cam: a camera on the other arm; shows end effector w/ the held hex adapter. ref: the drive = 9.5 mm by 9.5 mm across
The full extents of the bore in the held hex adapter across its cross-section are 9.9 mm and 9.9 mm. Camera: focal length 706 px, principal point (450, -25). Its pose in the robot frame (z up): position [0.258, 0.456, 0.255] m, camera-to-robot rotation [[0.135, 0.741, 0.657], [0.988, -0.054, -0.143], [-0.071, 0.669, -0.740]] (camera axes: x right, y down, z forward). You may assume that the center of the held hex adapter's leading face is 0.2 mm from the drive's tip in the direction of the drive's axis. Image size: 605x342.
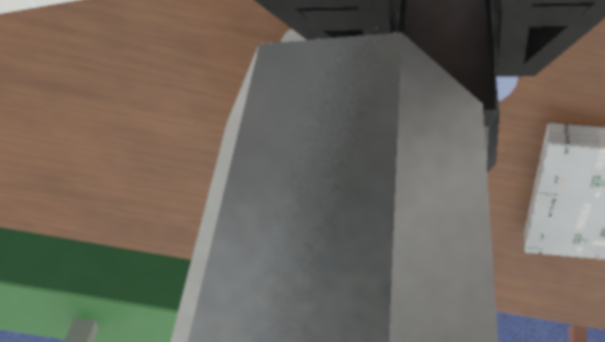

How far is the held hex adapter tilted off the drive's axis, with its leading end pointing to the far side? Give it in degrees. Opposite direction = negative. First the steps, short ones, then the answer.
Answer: If it were straight, the held hex adapter would be seen about 54° from end-on
It's seen about 54° from end-on
Its rear end leans 54 - 54 = 0°
Answer: 0

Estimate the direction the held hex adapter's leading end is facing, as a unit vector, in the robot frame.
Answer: [-0.02, -0.09, -1.00]

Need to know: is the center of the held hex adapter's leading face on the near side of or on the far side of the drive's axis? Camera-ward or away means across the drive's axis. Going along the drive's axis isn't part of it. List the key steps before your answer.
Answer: Leading end at (353, 110), drive at (448, 150)
Gap along the axis ≈ 0.2 mm
Pushed straight on, it lands at (354, 109)
Its miss has a component of 38.9 px to the near side
Scale that way ≈ 6.51 px/mm
Offset = 38.9 / 6.51 = 6.0 mm
Answer: near side

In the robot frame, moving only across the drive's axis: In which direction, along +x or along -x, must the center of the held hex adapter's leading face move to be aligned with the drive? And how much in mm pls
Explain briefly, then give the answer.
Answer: Move right ≈ 8.6 mm, along [0.20, 0.98, -0.09]
Move to the far side ≈ 6.0 mm, along [0.98, -0.20, 0.00]
x: 8.6 × 0.2 + 6.0 × 0.98 = 7.6 mm
Answer: +x, 7.6 mm

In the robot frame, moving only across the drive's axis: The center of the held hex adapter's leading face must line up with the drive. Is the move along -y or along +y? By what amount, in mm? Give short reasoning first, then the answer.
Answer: Move right ≈ 8.6 mm, along [0.20, 0.98, -0.09]
Move to the far side ≈ 6.0 mm, along [0.98, -0.20, 0.00]
y: 8.6 × 0.98 + 6.0 × -0.2 = 7.2 mm
Answer: +y, 7.2 mm

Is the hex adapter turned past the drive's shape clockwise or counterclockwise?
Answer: counterclockwise

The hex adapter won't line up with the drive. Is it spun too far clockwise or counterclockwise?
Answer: It's spun 5° too far counterclockwise.

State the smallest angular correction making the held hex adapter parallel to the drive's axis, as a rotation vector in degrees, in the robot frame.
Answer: [0, 0, 0]

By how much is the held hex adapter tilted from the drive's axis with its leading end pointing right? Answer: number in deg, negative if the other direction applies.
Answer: 0

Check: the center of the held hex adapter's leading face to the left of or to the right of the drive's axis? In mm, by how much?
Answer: left, 8.6 mm

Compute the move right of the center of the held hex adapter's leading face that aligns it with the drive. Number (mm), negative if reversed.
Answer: 8.6
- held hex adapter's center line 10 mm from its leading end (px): (343, 217)
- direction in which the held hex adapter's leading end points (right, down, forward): [-0.02, -0.67, 0.74]
